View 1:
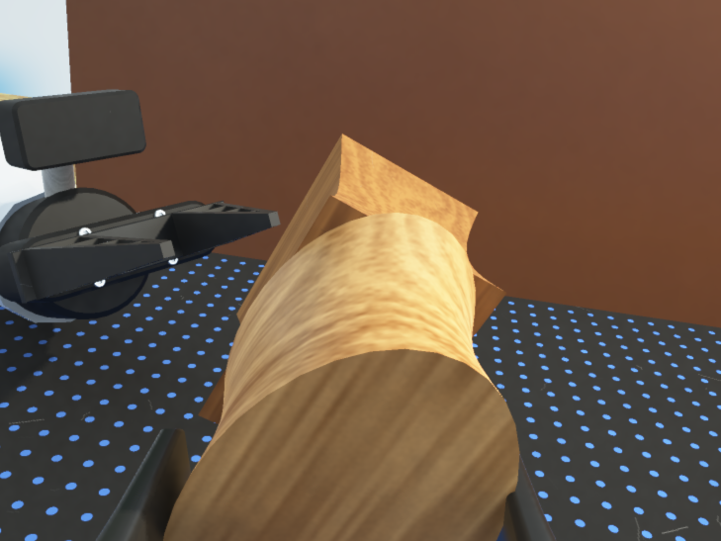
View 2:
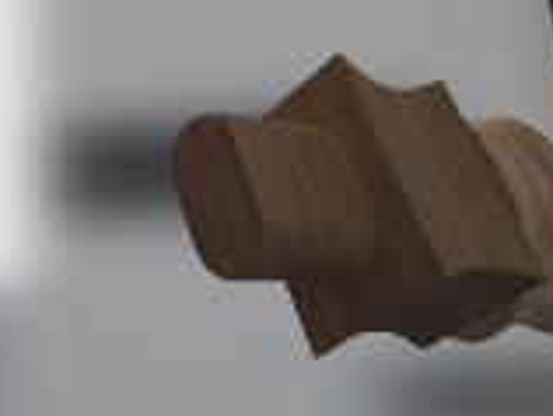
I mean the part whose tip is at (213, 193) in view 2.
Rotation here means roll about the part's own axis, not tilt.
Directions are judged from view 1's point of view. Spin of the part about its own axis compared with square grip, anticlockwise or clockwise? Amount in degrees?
Clockwise, 31°

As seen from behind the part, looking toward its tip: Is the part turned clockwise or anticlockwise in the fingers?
Clockwise

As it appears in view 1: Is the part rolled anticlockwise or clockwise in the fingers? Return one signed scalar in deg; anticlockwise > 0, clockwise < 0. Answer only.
-31

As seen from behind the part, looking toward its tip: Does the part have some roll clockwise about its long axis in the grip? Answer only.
Yes
